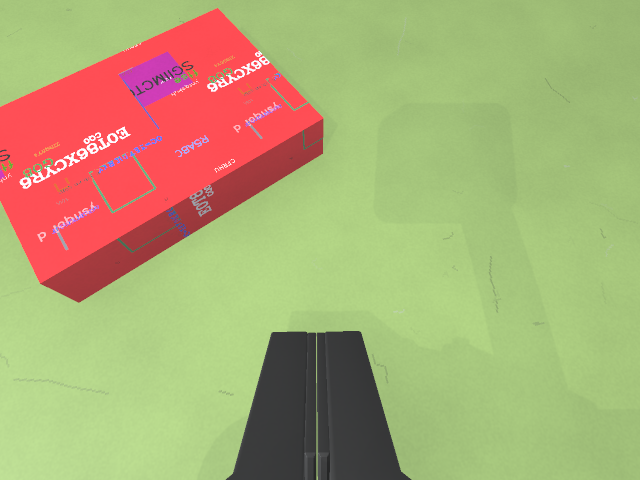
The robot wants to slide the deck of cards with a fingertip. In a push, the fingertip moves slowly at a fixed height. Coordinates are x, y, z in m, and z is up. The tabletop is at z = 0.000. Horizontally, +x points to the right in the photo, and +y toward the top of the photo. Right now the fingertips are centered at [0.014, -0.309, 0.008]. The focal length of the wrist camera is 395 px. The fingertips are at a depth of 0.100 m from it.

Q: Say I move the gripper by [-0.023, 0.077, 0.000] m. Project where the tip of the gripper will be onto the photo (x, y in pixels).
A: [249, 118]

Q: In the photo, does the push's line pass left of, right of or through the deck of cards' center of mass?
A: Right of it

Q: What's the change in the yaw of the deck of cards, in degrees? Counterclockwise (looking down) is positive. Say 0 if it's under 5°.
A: 31
